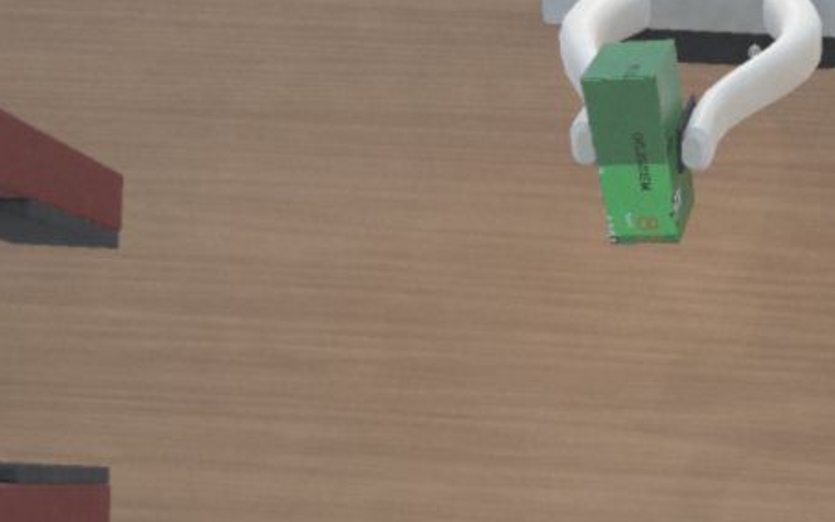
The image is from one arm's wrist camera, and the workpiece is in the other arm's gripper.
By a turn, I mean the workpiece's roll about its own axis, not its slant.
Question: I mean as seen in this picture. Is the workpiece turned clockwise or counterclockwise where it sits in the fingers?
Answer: counterclockwise

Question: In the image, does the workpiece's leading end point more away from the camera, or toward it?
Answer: toward
